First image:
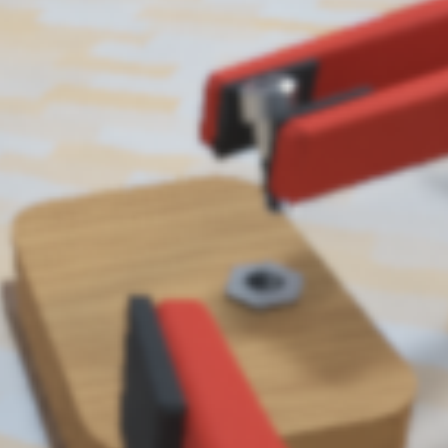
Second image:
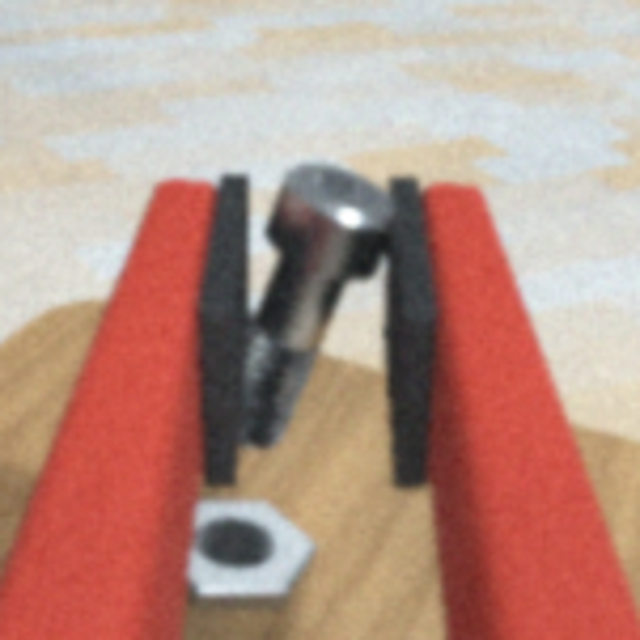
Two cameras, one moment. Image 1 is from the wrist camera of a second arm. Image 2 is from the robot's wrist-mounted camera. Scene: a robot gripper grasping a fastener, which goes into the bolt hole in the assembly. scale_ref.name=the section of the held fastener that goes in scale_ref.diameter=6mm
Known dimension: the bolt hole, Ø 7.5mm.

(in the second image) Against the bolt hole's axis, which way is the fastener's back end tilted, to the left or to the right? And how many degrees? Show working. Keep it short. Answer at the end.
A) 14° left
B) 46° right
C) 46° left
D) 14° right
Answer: Tip at (247, 430)
20 mm back along its center line: (333, 219)
If it were straight, that would be at (272, 205)
The difference has a component of 62.2 px to the right
At about 13.35 px/mm, that's 62.2 / 13.35 = 4.7 mm
Its back end leans asin(4.7 / 20) = 14° that way, so its tip points to the left
Final answer: D
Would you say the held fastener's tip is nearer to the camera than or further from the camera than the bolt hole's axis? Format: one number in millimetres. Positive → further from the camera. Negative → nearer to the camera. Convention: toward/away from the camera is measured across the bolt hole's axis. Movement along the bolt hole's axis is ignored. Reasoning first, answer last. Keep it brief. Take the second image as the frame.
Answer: The second image: tip at (247, 430), bolt hole at (234, 542)
The first image: tip at (281, 208), bolt hole at (264, 281)
Let g be the gap along the axis, d the offset away from the second image's camera, and s the offset to the right in the second image
s ≈ 0.0 mm
In the second image it looks 9.2 mm out along the axis: 0.79 g + 0.61 d = 9.2
In the first image it looks 12.9 mm out along the axis: 0.84 g - 0.37 d + 0.4 s = 12.9
Solving: g = 14.0 mm, d = -3.1 mm
Final answer: -3.1
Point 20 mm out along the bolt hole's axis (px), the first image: (269, 184)
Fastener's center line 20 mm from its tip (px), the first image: (268, 98)
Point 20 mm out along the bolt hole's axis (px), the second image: (256, 348)
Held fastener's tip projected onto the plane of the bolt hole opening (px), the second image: (232, 563)
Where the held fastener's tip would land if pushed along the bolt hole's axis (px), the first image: (276, 275)
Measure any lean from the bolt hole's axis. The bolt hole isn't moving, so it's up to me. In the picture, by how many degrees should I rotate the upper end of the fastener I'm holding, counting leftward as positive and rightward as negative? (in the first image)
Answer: -9°
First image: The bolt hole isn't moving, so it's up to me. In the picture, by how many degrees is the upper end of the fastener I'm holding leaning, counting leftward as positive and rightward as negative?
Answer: 9°
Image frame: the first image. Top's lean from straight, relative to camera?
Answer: 10° away from the camera.
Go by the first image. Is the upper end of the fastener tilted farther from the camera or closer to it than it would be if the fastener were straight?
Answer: farther
